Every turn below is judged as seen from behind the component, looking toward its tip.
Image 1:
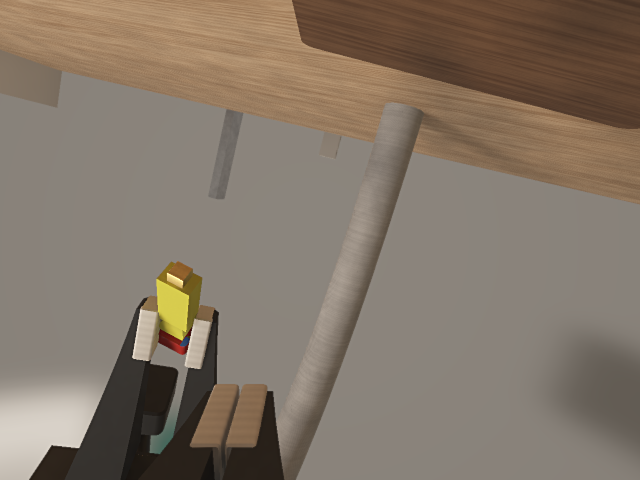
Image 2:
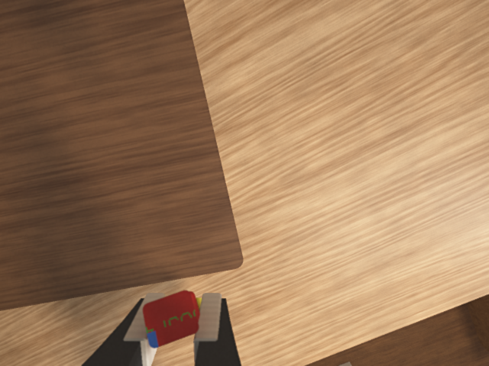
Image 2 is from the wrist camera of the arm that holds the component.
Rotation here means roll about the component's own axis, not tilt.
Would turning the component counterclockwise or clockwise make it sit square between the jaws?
clockwise
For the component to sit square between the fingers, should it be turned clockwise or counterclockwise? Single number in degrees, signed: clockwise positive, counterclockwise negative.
19
